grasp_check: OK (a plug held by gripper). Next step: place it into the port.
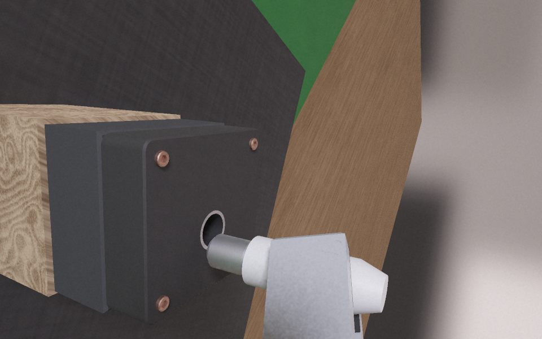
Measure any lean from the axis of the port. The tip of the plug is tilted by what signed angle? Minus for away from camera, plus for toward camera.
+3°
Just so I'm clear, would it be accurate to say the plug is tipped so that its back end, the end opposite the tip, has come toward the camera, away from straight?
No
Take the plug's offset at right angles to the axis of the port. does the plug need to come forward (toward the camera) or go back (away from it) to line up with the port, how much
back, 5.8 mm
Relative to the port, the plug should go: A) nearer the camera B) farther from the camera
B
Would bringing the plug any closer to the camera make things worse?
Yes
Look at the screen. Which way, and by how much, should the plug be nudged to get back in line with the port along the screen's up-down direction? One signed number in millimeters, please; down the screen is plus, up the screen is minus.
-5.7 mm
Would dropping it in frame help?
No
